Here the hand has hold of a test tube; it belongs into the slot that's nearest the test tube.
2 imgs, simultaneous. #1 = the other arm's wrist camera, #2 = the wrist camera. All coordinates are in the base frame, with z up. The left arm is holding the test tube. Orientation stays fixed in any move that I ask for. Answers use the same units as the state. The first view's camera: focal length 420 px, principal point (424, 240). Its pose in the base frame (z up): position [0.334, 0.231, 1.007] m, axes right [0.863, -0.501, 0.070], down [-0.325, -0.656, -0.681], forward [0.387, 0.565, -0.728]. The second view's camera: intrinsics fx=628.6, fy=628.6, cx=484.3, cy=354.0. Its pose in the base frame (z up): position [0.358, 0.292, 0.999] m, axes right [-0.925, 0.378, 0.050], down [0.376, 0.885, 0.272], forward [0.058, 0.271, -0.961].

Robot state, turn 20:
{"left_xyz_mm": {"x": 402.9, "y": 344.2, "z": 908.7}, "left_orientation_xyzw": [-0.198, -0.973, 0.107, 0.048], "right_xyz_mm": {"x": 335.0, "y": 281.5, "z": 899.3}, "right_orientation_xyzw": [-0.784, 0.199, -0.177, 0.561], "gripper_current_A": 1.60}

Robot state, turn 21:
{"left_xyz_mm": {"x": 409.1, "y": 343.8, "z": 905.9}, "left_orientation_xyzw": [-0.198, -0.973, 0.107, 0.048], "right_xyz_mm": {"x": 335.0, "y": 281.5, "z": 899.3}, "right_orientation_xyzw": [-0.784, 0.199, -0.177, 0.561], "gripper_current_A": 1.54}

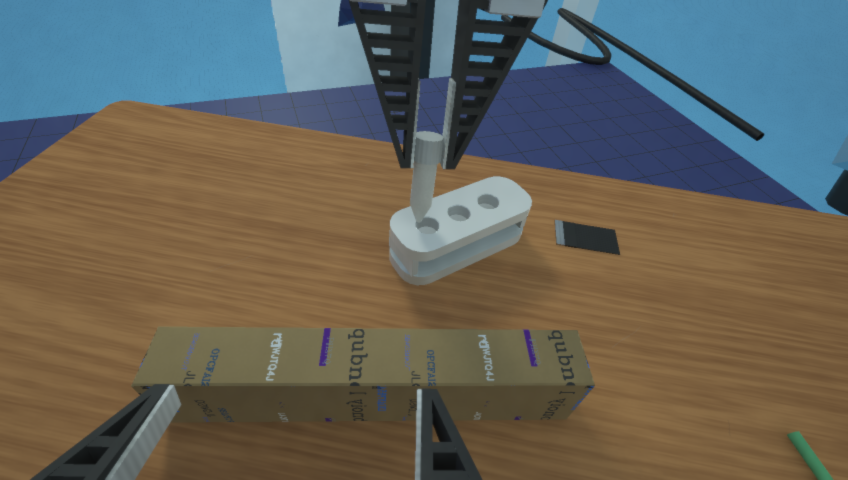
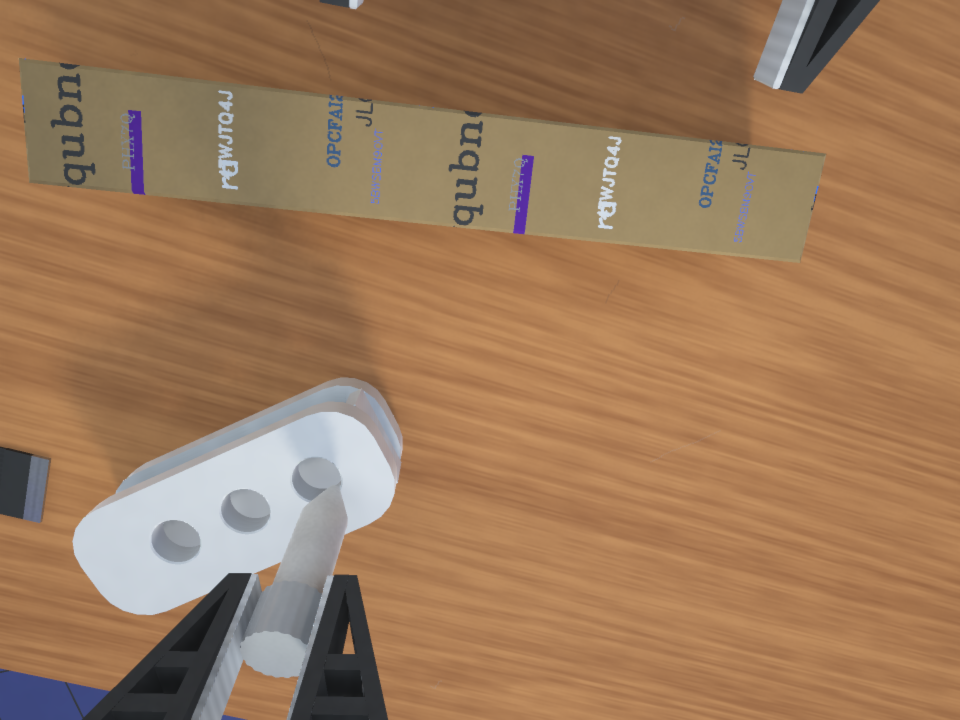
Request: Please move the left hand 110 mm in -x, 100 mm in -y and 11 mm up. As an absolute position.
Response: {"x": 299.1, "y": 243.8, "z": 916.9}
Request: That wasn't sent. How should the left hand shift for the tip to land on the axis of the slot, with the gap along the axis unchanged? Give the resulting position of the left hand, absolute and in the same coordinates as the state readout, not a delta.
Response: {"x": 412.2, "y": 341.0, "z": 905.9}
